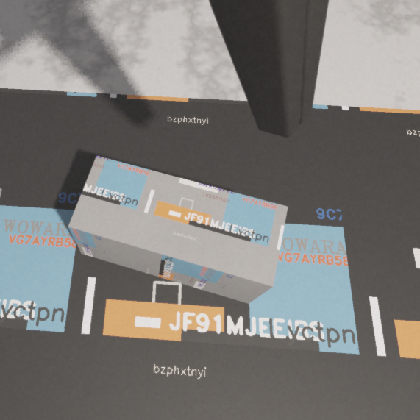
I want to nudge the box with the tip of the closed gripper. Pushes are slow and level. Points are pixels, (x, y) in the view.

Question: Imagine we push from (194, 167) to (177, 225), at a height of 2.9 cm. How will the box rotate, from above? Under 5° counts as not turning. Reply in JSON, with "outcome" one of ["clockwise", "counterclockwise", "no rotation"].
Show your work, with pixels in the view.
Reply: In the view, it goes mostly down.
The center of mass is at (175, 232).
The push's line passes through the center of mass.
Pushing down, through the center of mass, slides it with almost no turn.
Answer: {"outcome": "no rotation"}
